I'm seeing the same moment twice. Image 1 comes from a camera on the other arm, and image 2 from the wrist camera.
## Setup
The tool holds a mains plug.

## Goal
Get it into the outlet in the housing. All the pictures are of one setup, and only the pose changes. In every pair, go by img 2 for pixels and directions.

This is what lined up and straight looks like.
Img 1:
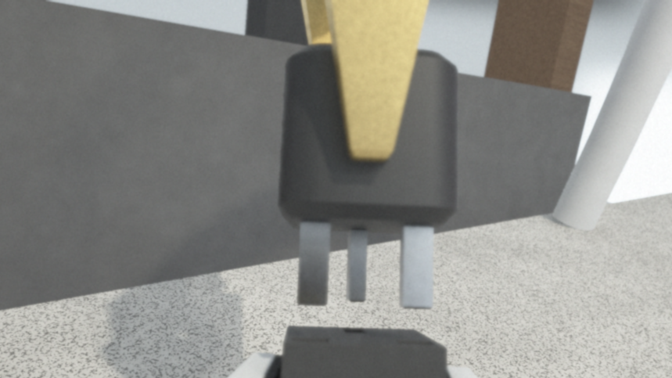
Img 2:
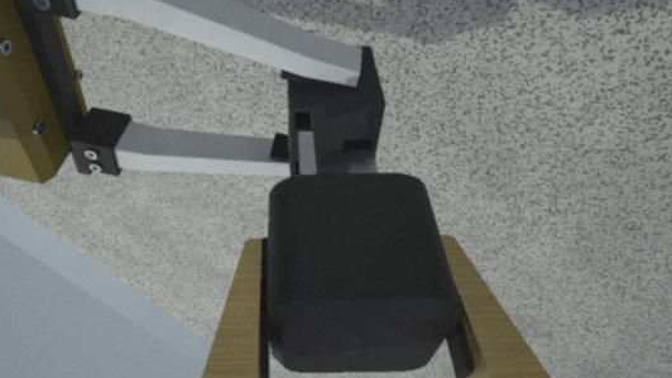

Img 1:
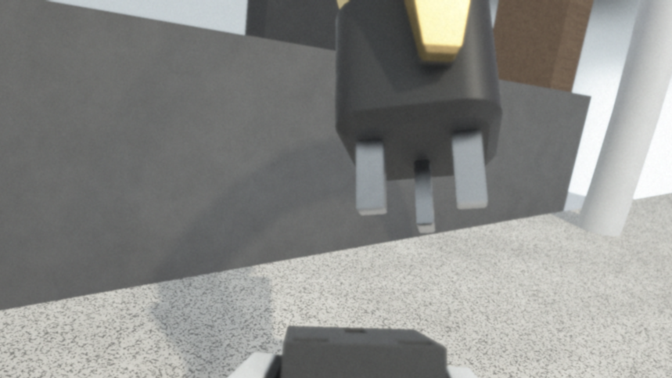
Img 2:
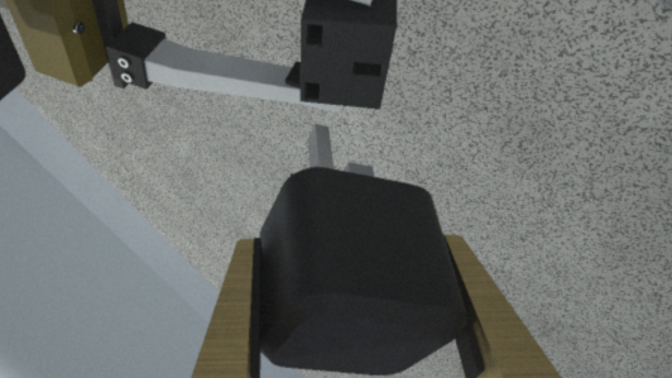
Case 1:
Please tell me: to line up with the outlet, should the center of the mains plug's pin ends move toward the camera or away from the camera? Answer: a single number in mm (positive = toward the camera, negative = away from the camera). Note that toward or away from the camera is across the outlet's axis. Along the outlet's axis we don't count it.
+15.2
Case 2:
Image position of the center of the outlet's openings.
(343, 67)
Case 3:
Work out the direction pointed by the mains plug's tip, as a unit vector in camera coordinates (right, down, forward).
[0.00, -0.74, 0.68]
